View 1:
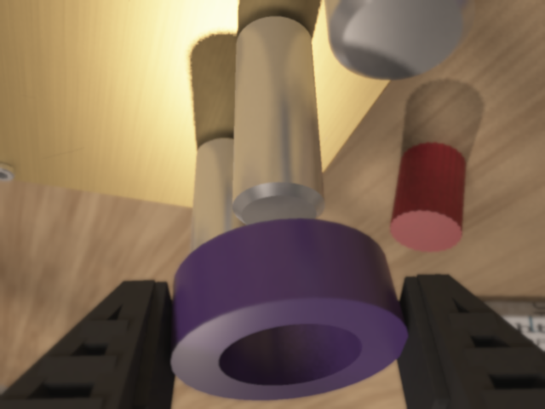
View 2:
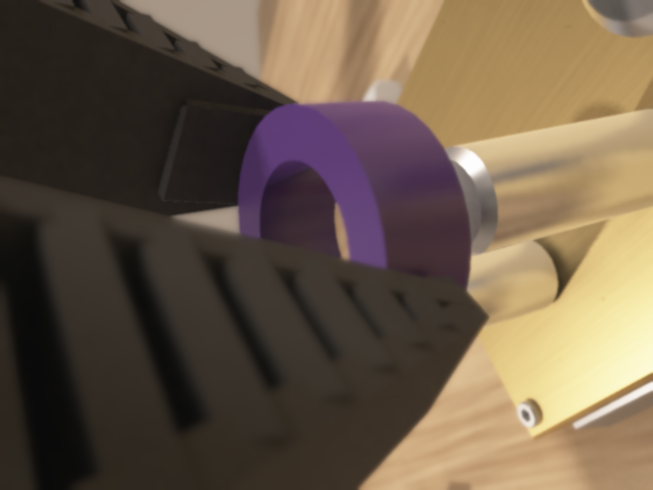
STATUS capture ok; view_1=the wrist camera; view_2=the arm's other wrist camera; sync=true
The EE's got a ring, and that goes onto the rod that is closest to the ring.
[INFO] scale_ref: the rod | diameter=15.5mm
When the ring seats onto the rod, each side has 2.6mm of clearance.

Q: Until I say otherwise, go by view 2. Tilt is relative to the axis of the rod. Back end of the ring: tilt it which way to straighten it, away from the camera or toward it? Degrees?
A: Away from the camera, 9°
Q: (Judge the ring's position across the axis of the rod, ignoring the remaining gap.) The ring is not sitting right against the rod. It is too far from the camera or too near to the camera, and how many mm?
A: Too far from the camera, by 1.0 mm.
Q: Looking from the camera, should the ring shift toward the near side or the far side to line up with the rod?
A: Near side
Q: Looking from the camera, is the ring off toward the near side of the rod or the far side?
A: Far side
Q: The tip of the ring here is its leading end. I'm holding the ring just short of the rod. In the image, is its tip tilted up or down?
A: Down
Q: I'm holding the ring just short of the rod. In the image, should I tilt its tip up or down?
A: Up
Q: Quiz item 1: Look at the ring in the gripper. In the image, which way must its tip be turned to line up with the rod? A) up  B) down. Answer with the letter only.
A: A
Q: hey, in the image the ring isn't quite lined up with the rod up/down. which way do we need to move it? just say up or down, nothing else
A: up
